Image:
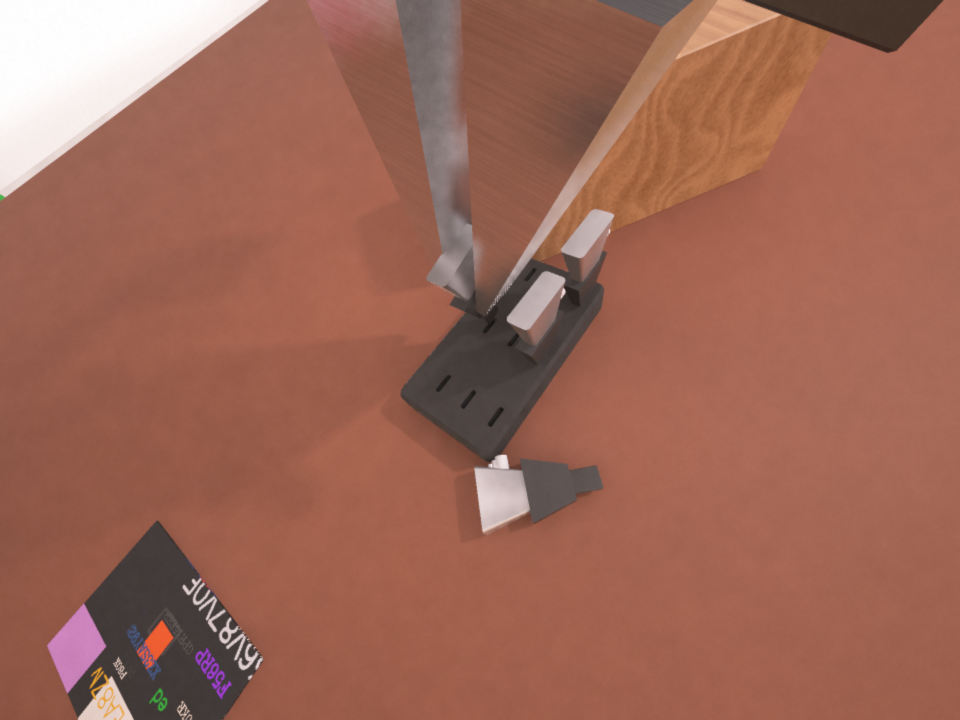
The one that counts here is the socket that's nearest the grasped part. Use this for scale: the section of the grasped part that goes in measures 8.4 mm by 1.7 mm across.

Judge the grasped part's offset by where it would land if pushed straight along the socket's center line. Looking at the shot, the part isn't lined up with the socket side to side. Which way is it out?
Right
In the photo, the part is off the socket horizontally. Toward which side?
The right side
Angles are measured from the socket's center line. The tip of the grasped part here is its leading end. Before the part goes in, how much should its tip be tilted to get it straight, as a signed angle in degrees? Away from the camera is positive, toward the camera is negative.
-6°
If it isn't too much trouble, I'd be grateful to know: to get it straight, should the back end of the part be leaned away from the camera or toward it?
Away
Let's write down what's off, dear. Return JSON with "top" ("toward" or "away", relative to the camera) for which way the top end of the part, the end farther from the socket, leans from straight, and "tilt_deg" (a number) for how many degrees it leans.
{"top": "toward", "tilt_deg": 6}
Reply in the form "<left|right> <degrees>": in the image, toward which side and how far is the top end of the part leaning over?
left 8
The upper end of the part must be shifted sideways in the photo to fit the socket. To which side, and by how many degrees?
Right, 8°
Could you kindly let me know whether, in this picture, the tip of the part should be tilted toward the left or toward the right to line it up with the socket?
The tip should be tilted toward the left.
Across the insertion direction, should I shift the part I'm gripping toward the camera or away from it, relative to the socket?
I should shift it toward the camera.
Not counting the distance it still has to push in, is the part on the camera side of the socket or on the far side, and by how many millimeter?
On the far side, 2.0 mm.
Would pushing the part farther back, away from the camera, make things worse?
Yes
